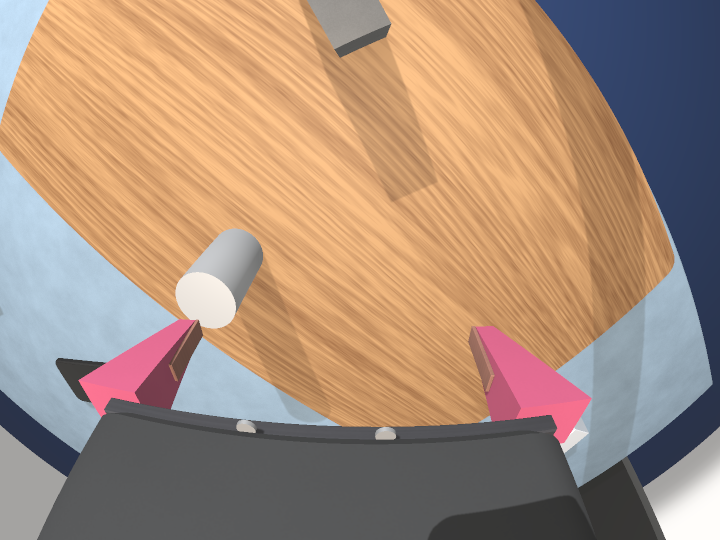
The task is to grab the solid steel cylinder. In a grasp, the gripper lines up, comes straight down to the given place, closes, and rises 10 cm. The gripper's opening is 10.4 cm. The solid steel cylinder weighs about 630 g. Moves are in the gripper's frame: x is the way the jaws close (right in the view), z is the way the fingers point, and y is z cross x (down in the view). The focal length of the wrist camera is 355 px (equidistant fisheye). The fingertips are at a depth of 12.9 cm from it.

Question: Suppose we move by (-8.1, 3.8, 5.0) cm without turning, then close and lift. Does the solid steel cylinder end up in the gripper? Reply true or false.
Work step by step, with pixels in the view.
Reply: Open fingertips: (132, 319) and (287, 329)
Their height above the table: 7.5 cm
Way in: clear.
Between the pads: nothing. They close 1.0 cm short of it.
Answer: false
